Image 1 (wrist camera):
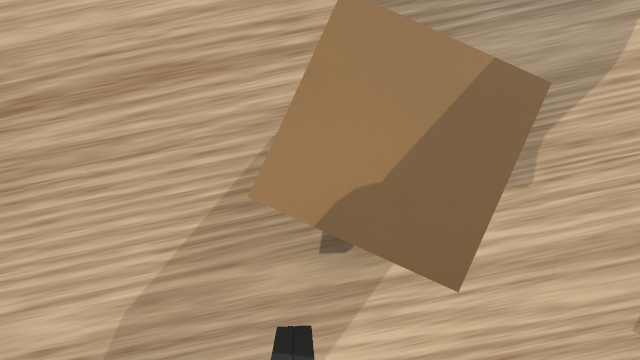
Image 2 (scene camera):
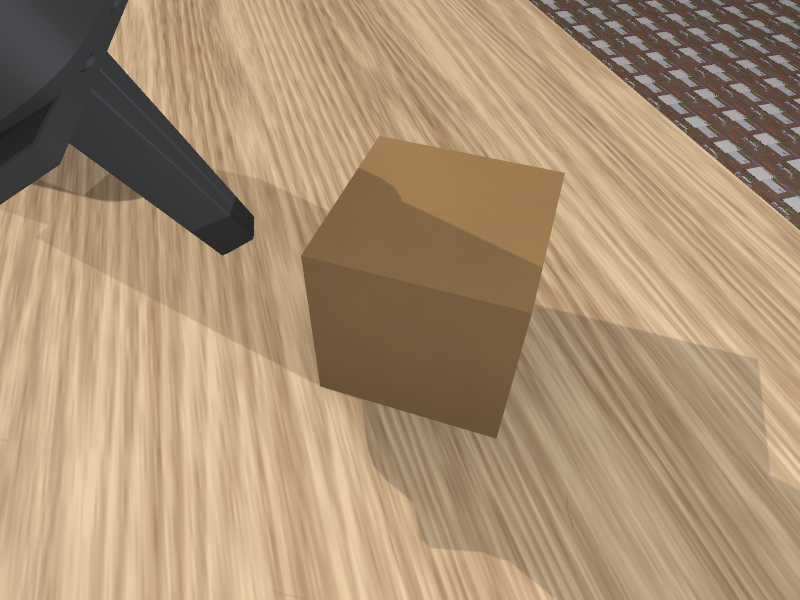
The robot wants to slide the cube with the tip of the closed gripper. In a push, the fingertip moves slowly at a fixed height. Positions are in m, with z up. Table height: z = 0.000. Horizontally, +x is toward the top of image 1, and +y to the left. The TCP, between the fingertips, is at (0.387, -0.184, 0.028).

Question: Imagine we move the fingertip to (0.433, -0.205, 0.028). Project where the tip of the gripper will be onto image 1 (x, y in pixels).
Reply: (357, 200)

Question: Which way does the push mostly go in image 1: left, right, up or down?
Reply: up

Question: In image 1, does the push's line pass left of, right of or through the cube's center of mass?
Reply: Through it

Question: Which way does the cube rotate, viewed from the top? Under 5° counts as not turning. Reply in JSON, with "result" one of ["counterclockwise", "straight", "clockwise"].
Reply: {"result": "straight"}

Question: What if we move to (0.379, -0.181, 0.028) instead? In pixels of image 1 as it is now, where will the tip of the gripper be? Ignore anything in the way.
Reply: (286, 359)

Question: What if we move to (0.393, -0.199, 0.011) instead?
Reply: (335, 300)
